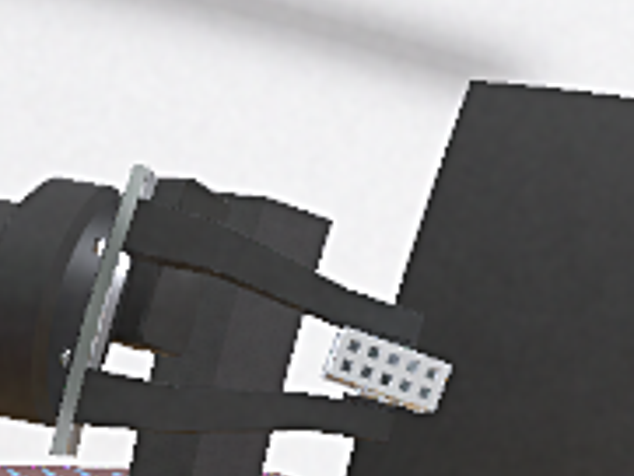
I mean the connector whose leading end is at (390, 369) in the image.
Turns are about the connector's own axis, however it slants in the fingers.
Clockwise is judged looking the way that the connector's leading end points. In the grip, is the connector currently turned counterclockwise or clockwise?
Counterclockwise

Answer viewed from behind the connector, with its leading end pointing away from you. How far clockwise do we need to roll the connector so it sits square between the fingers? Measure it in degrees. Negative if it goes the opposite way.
4
